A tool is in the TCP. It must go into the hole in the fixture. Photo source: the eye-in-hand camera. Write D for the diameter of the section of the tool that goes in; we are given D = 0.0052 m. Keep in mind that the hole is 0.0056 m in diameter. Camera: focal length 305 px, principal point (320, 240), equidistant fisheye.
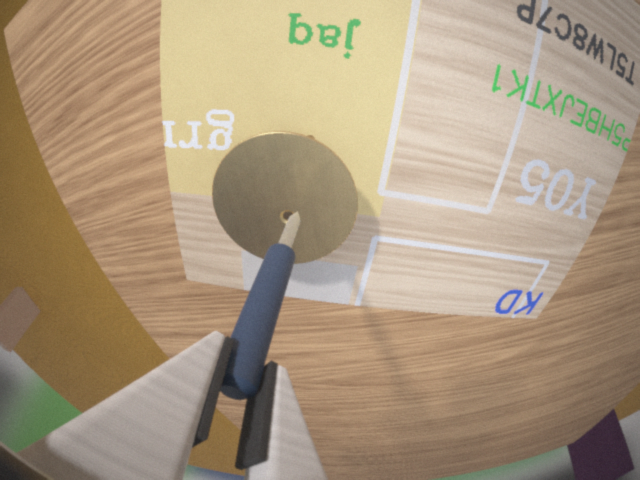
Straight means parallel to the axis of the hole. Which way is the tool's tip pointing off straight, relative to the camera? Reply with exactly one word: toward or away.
away

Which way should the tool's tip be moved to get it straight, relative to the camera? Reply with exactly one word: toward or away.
toward

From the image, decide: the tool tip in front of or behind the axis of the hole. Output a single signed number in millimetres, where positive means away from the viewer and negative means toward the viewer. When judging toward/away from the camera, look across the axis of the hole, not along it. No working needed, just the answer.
-10.0

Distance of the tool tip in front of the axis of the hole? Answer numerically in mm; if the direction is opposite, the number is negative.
+10.0

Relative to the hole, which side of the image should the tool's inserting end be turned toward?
Left

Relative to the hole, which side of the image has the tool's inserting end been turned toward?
Right

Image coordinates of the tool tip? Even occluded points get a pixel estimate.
(297, 212)

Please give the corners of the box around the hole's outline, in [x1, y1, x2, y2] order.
[282, 212, 293, 222]

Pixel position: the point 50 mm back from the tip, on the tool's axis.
(271, 282)

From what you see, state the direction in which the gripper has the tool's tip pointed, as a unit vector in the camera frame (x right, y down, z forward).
[0.11, -0.52, 0.85]

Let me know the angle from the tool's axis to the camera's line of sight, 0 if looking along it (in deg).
28°

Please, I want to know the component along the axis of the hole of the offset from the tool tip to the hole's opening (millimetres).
9.4 mm

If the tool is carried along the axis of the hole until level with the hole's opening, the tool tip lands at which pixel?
(300, 202)

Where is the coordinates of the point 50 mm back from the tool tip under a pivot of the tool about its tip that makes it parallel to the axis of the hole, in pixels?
(276, 288)

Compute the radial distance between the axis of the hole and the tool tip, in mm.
10.6 mm
